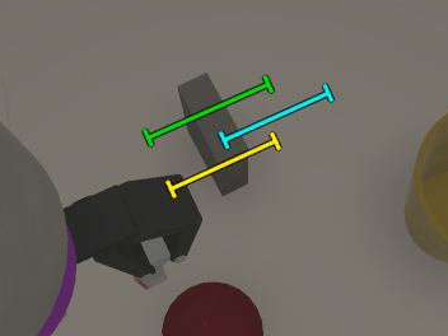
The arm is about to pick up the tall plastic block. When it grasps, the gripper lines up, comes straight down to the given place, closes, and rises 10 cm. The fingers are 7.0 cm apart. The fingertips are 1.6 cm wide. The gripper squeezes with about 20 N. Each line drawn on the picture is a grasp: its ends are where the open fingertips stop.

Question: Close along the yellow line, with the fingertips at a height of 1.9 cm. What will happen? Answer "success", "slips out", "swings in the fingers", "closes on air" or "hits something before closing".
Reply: success
